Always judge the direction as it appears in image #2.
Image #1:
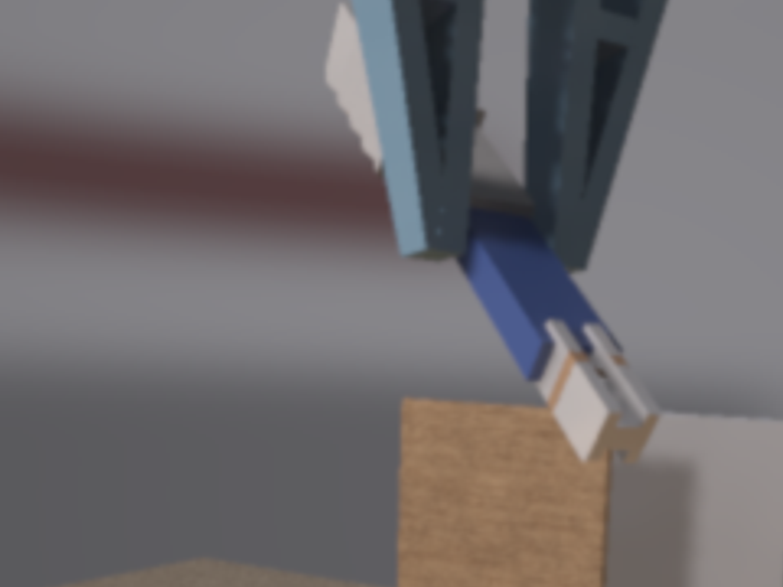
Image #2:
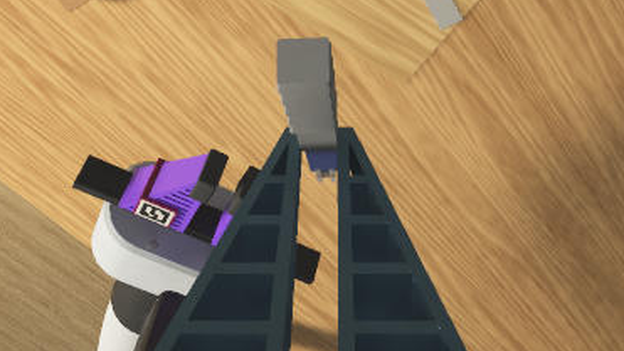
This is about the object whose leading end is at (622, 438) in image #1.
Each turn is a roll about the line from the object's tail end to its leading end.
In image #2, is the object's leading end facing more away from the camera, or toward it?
away
